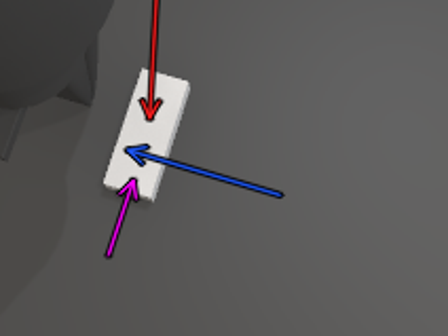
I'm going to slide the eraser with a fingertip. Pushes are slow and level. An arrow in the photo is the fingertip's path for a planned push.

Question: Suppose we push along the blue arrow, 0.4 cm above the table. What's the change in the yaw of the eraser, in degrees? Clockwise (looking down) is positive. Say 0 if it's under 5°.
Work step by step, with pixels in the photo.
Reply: The push goes from (280, 195) to (128, 150).
In the photo, it goes mostly left.
The center of mass is at (147, 134).
The push's line passes below the center of mass.
Pushing left, below the center of mass, turns it clockwise.
Answer: 39
